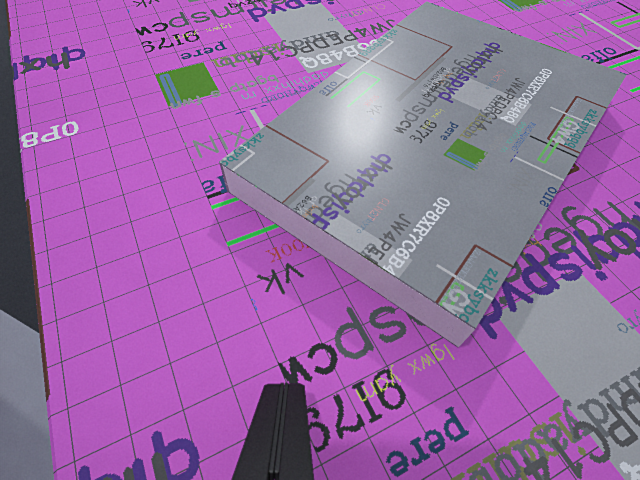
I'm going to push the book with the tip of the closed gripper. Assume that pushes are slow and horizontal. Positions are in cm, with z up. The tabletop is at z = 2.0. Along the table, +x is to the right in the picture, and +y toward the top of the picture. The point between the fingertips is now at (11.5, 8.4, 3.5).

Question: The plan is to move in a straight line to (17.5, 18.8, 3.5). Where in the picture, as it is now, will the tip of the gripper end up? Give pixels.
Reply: (423, 158)

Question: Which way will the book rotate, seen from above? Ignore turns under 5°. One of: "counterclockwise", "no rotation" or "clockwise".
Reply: no rotation

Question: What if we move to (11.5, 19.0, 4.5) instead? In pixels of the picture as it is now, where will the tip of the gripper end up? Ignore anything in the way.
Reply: (294, 138)
